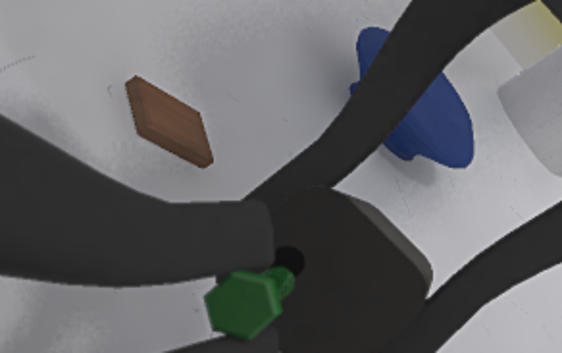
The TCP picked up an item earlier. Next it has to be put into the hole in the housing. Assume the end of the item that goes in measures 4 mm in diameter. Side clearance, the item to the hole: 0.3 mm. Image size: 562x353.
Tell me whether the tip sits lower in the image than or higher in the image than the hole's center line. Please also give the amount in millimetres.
Lower, 2.2 mm
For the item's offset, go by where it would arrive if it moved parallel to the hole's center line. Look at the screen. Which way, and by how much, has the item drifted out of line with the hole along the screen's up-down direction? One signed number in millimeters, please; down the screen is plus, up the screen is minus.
+2.2 mm
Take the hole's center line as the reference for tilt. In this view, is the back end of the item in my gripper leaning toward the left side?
No
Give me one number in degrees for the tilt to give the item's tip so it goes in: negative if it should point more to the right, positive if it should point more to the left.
-2°
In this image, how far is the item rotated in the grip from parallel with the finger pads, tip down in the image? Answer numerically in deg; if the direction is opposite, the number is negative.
0
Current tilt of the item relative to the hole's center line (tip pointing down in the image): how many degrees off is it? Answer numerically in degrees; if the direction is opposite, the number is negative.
-2
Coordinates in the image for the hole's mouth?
[287, 262]
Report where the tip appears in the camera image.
[278, 281]
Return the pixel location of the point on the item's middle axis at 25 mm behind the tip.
[247, 301]
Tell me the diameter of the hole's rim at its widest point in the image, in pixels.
37 px
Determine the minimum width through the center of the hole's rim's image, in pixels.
33 px
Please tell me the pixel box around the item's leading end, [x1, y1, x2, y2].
[262, 267, 294, 296]
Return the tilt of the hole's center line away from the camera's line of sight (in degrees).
8°
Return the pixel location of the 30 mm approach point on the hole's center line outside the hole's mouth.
[244, 270]
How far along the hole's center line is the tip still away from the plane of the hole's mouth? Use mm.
Unclear when looking along the axis: probably 8 to 24 mm. A look from the side would settle it.
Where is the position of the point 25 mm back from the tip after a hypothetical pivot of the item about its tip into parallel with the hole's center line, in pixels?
[239, 293]
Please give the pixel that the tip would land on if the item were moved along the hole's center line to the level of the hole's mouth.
[290, 278]
